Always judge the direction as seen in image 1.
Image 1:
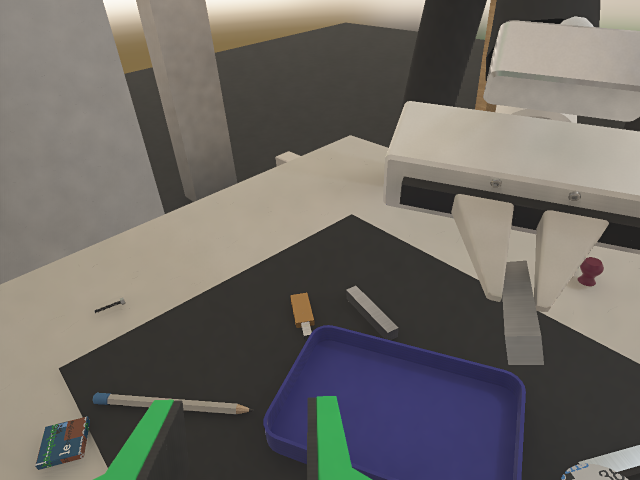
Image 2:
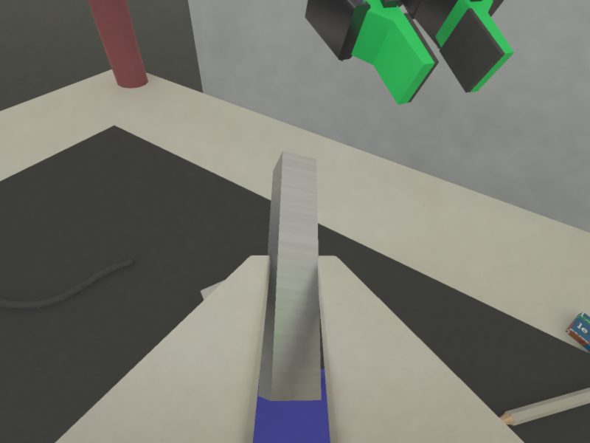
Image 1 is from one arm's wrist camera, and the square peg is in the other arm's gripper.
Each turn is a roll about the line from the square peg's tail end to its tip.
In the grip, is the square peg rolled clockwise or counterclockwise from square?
Counterclockwise
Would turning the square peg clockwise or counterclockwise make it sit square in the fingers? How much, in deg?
Clockwise, 20 degrees
